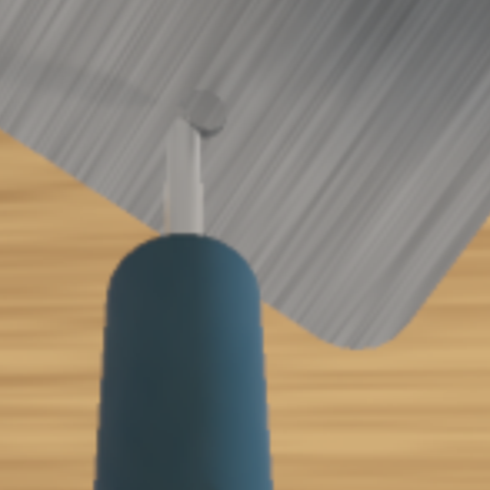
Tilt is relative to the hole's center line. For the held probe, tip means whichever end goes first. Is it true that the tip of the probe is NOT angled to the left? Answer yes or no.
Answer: no
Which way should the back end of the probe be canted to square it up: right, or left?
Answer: It should be canted left.
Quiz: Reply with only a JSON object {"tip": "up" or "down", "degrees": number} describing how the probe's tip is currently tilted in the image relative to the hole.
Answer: {"tip": "up", "degrees": 5}
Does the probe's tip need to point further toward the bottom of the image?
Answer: Yes
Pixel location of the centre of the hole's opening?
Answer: (202, 114)
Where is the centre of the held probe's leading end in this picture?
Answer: (183, 119)
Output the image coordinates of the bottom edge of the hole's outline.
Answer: (201, 138)
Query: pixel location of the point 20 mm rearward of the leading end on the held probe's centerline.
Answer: (183, 240)
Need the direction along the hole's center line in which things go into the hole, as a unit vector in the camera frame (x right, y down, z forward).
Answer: [0.21, -0.38, 0.90]
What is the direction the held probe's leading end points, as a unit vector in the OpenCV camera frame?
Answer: [0.00, -0.47, 0.88]
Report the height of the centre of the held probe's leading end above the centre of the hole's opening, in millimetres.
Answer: 2.1 mm
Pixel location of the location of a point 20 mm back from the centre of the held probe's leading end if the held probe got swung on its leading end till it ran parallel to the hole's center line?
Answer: (120, 213)
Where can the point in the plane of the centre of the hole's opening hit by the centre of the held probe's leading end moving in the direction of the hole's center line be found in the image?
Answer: (189, 110)
